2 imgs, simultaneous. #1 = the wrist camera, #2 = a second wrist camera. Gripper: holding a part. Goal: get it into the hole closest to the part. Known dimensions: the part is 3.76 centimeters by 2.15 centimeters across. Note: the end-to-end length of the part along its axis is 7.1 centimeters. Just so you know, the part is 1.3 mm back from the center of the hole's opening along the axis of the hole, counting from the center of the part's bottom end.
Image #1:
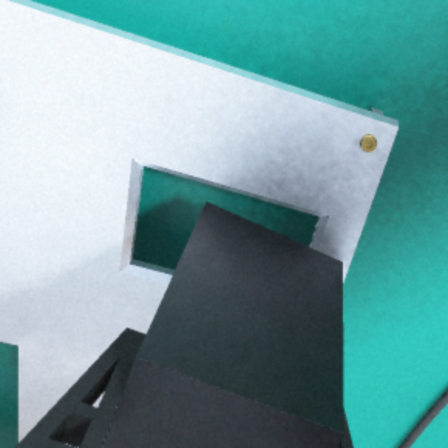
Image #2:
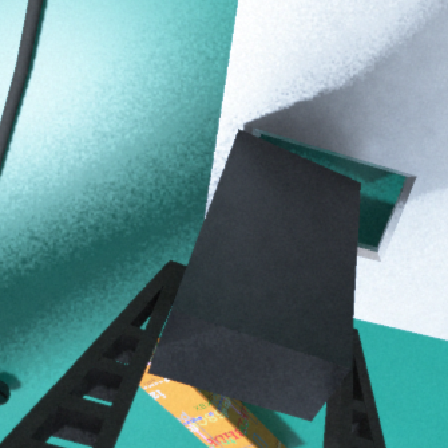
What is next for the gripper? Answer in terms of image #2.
Tilt the part's back end 4° toward the viewer, pivoting on its leading end. Roll it 9° anticlockwise, as seen from its back end. Shift the part 10.9 mm to the right and 3.5 mm away from the viewer. Then guide it straight in.
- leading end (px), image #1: [260, 266]
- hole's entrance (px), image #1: [221, 244]
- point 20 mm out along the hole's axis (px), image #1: [208, 285]
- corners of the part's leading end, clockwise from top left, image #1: [206, 201], [342, 261], [309, 325], [179, 271]
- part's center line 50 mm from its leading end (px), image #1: [237, 374]
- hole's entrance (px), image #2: [322, 200]
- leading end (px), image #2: [288, 185]
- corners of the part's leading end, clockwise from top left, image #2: [238, 128], [361, 182], [331, 234], [216, 188]
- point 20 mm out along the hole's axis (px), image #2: [318, 237]
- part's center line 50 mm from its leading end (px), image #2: [262, 303]
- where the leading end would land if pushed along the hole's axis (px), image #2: [288, 183]
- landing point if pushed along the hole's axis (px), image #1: [261, 264]
